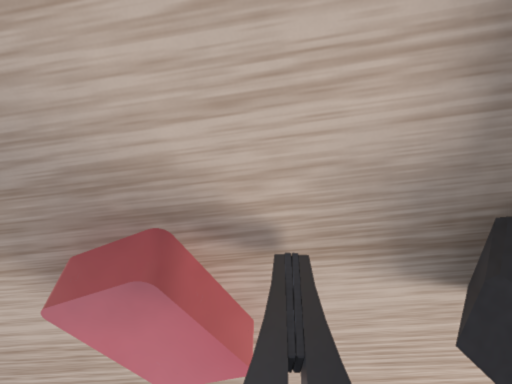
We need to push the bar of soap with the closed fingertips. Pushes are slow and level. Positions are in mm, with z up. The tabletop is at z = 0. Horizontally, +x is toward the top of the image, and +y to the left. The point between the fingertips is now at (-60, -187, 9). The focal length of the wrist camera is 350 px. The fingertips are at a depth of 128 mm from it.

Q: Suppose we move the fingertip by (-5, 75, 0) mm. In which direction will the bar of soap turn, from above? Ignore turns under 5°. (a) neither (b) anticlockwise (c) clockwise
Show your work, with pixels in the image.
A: The push goes from (290, 262) to (91, 266).
In the image, it goes mostly left.
The center of mass is at (163, 319). Projected to the push's height, it's at (165, 312).
The push's line passes above the center of mass.
Pushing left, above the center of mass, turns it counterclockwise.
Answer: b

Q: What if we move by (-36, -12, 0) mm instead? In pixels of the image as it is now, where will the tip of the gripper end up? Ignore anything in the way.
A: (312, 315)
